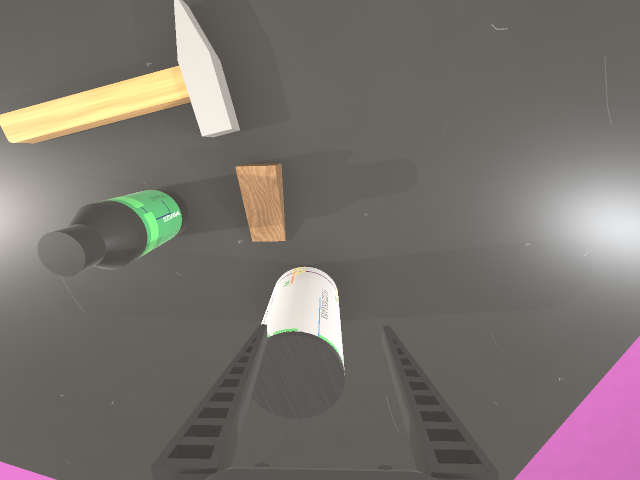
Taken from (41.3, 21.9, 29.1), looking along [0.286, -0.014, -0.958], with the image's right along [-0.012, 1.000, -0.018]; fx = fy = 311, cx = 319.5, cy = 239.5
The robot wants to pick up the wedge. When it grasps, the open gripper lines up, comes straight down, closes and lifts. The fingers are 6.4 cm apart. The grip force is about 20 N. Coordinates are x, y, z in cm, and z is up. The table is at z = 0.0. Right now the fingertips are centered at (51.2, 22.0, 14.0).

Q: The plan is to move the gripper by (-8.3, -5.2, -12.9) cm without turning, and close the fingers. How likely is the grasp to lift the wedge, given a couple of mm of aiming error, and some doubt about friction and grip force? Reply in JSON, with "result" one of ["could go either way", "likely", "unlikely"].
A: {"result": "likely"}

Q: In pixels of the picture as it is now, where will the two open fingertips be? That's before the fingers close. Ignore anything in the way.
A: (231, 165) and (303, 165)

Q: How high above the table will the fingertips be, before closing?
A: 1.1 cm

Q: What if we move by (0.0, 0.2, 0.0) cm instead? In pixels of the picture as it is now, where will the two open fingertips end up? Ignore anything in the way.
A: (271, 332) and (386, 333)

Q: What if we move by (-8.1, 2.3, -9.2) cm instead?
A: (315, 172) and (399, 172)

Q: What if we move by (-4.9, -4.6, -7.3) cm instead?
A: (220, 216) and (306, 217)

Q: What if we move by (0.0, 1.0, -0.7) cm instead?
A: (286, 325) and (397, 326)
